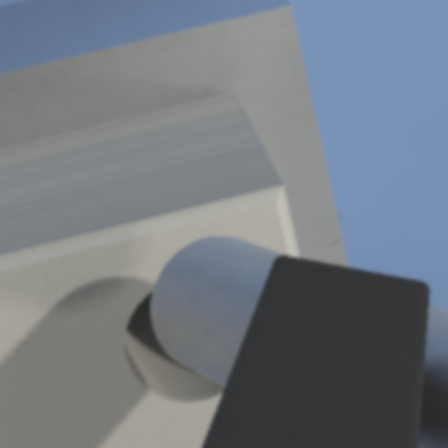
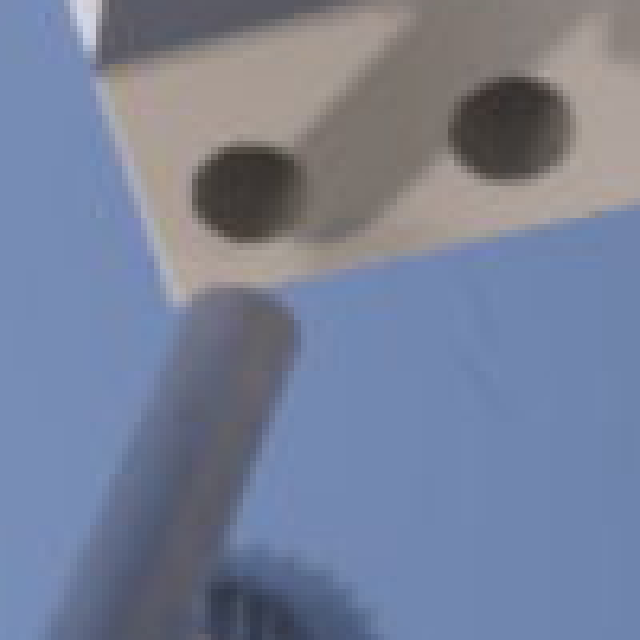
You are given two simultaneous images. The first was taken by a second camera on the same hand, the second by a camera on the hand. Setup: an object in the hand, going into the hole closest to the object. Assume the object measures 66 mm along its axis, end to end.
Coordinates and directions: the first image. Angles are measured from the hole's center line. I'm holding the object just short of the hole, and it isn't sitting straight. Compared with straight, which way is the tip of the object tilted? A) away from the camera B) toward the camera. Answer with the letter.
A

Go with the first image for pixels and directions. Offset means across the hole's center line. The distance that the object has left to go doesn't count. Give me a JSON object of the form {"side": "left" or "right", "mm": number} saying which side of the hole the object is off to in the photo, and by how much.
{"side": "right", "mm": 2.5}

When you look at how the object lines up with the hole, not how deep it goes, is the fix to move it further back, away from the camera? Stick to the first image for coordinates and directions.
Yes

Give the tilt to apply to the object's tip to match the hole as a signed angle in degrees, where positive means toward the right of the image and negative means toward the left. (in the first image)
+16.3°
